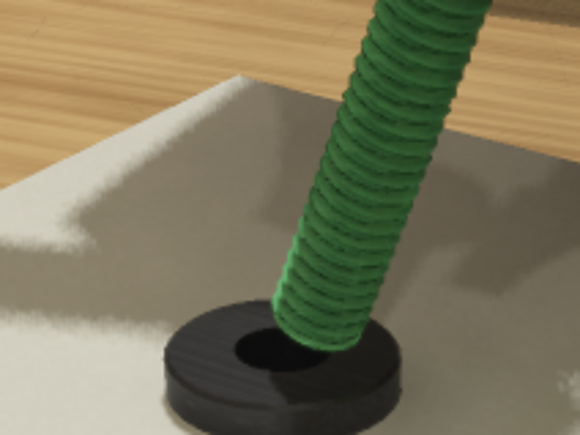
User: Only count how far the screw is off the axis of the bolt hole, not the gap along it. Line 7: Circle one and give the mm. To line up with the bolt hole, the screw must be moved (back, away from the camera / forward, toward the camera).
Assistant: Back, away from the camera, 2.3 mm

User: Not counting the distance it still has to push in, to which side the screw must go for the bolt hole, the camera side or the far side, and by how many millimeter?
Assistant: To the far side, 2.3 mm.

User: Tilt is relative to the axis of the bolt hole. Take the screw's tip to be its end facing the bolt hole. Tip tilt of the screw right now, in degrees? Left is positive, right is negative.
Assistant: +17°

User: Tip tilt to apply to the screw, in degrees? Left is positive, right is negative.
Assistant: -17°

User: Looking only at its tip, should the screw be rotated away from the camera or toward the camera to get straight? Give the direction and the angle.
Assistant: Toward the camera, 11°

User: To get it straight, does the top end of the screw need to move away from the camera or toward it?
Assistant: Away

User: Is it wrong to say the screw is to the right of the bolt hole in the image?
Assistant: No
